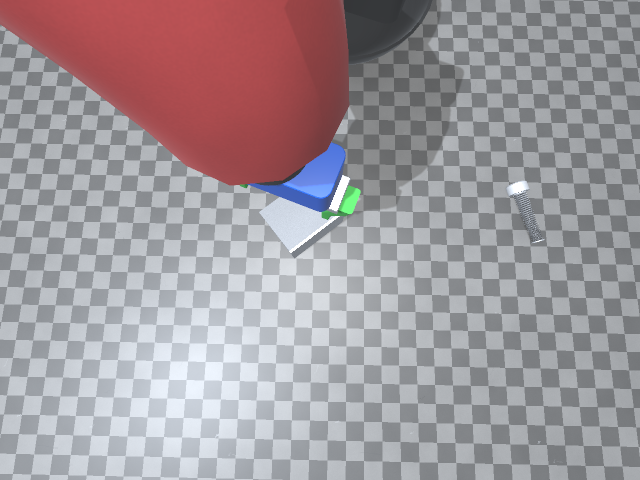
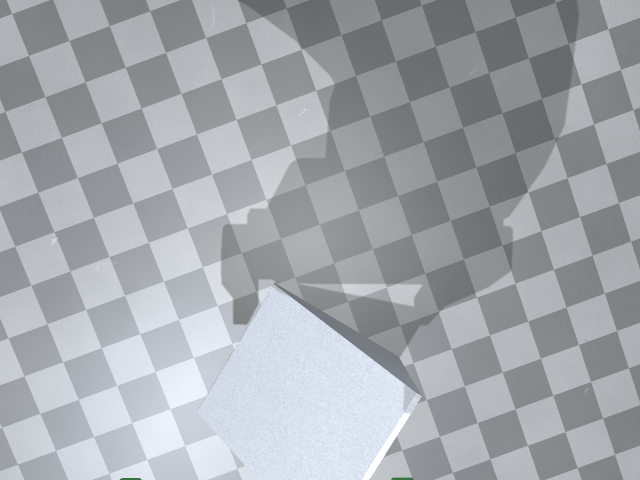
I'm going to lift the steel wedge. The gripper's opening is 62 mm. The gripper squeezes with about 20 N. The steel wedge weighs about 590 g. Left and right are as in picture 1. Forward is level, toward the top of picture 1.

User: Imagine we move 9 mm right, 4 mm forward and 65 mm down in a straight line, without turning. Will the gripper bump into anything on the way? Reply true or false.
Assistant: true
